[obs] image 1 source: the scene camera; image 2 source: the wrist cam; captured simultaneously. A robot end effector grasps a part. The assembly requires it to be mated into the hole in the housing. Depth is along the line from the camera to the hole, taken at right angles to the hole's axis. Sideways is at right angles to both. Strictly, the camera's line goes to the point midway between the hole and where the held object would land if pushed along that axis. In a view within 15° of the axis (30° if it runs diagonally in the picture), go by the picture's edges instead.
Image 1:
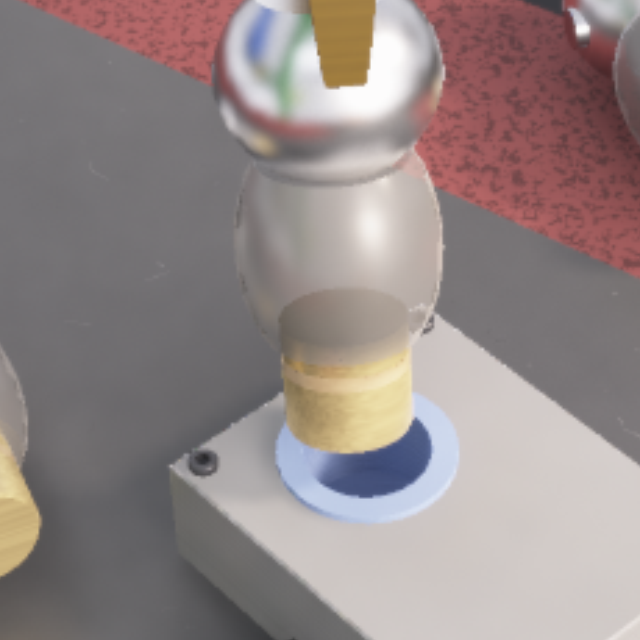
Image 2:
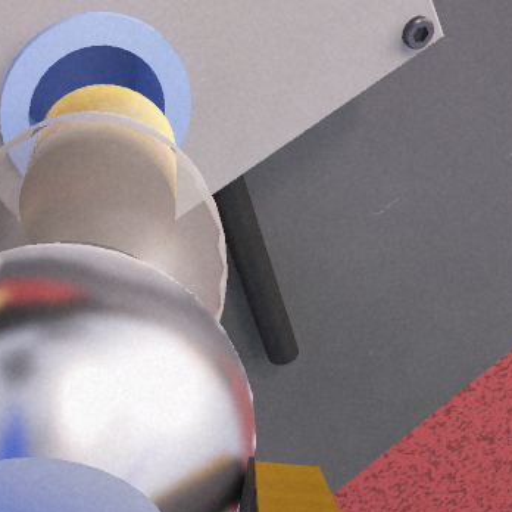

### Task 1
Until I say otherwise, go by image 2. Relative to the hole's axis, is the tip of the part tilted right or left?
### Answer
right
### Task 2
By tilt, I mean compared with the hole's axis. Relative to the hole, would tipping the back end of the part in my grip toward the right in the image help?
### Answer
Yes
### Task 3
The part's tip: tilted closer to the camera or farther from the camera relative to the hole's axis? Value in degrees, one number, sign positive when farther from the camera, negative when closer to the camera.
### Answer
8.6
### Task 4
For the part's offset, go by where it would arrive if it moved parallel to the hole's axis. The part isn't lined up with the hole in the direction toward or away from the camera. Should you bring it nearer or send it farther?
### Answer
Nearer
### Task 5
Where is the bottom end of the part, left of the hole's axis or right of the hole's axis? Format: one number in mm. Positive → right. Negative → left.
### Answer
-1.6
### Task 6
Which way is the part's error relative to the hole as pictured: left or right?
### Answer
Left
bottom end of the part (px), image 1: [350, 422]
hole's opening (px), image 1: [367, 448]
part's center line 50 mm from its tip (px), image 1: [336, 212]
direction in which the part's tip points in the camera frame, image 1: [0.08, 0.92, 0.38]
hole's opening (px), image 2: [98, 115]
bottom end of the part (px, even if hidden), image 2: [107, 149]
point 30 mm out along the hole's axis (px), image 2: [135, 184]
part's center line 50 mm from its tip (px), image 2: [85, 290]
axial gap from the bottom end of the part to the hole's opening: 8.7 mm
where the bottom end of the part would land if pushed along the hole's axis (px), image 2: [97, 130]
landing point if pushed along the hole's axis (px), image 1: [351, 450]
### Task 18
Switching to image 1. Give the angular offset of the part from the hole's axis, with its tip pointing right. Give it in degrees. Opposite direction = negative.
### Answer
0.8
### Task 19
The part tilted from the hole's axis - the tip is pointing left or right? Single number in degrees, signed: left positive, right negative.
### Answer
-0.8
